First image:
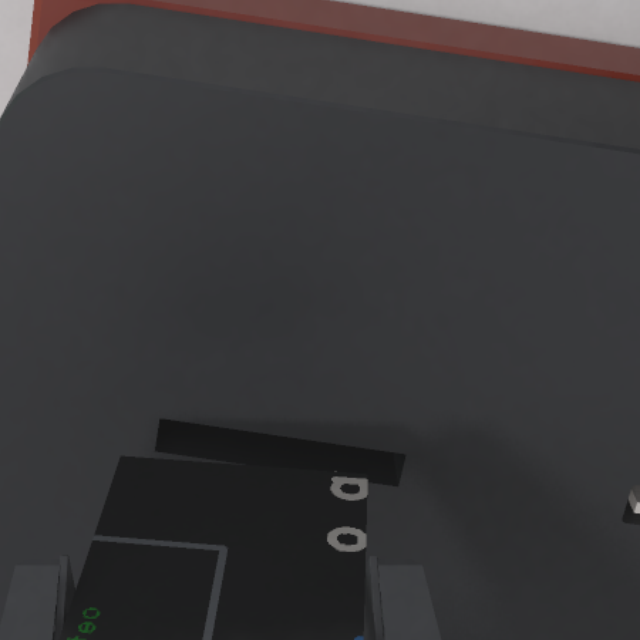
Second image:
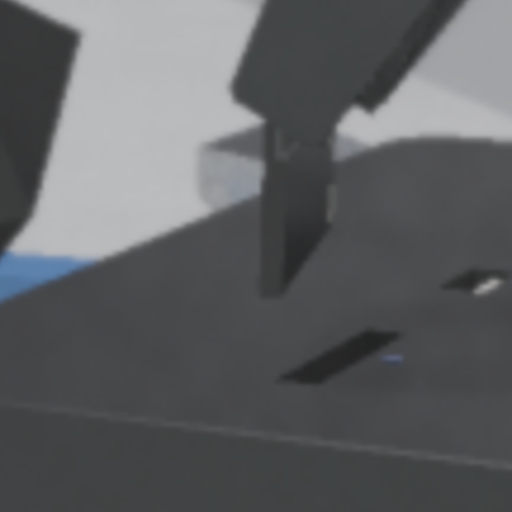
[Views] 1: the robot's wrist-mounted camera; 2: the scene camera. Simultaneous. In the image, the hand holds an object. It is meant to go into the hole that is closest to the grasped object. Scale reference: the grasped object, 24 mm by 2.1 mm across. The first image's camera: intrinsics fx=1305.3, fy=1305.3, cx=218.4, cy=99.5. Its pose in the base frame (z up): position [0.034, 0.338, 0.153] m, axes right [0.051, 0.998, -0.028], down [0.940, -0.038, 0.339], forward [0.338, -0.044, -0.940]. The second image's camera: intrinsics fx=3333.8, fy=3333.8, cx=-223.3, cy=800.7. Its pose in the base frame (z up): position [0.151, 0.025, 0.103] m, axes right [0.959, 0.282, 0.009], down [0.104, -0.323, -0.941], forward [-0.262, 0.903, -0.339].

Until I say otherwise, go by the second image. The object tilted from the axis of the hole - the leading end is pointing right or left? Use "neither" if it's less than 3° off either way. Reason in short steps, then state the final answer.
Leading end at [296, 260]
10 mm back along its center line: [300, 153]
If it were straight, that would be at [303, 151]
The difference has a component of 3.4 px left
At about 11.07 px/mm, that's 3.4 / 11.07 = 0.3 mm
Its back end leans asin(0.3 / 10) = 2° that way, so its leading end points right
Answer: neither
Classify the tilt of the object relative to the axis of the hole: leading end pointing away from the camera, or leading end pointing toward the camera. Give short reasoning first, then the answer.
If it were straight, the object would be seen about 80° from end-on
It's seen about 74° from end-on
Its back end leans 80 - 74 = 6° toward the camera, so its leading end points away from the camera
Answer: away
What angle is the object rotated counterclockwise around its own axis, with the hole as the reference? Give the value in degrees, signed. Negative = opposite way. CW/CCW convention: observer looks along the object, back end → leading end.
+9
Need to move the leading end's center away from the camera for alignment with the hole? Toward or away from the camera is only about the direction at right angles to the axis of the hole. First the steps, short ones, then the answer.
The second image: leading end at [296, 260], hole at [343, 356]
The first image: leading end at [243, 472], hole at [280, 452]
Let g be the gap along the axis, d the offset away from the second image's camera, and s the offset to the right in the second image
s ≈ -4.8 mm
In the second image it looks 8.6 mm out along the axis: 0.98 g + 0.21 d = 8.6
In the first image it looks -3.6 mm across the axis (right is positive): 0.99 d + 0.13 s = -3.6
Solving: g = 9.4 mm, d = -3.0 mm
Answer: yes
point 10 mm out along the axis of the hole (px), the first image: [281, 513]
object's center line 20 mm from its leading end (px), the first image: [217, 616]
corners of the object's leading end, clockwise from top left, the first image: [120, 454], [367, 472], [367, 491], [121, 472]
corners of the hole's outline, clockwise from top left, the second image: [274, 380], [366, 329], [407, 333], [317, 385]
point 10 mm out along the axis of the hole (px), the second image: [350, 250]
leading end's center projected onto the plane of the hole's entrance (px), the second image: [290, 360]
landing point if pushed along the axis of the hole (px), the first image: [244, 417]
